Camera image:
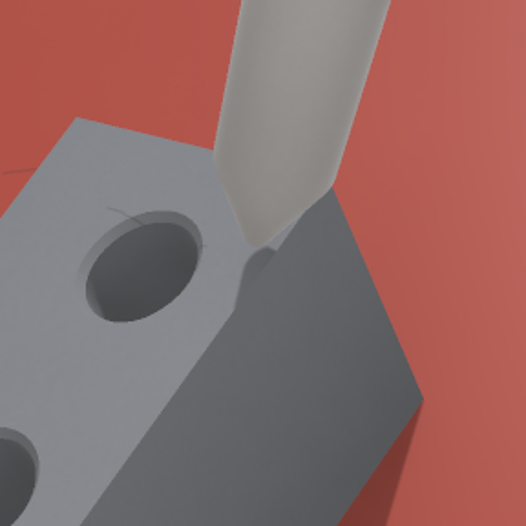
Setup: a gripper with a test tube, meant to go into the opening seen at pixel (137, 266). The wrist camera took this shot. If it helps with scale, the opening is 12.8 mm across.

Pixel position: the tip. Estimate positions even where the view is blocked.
(256, 234)

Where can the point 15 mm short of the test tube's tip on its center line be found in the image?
(285, 121)

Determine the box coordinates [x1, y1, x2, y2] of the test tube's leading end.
[242, 222, 271, 246]

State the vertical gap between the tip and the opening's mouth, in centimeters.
0.2

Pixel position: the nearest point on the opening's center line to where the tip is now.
(130, 255)

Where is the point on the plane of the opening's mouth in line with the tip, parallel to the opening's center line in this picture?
(262, 246)

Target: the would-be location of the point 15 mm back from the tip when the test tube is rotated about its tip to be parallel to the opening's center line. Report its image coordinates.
(199, 122)

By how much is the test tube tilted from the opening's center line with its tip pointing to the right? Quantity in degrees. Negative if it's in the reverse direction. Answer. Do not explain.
-25

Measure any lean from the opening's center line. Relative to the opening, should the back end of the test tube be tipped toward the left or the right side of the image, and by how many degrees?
Toward the left side, 25 degrees

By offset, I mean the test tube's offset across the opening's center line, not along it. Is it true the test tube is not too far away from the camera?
Yes

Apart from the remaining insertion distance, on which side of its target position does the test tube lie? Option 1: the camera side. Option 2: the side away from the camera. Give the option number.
1

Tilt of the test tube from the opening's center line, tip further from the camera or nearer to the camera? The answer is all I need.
Further

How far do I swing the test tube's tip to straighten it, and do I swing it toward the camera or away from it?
16°, toward the camera
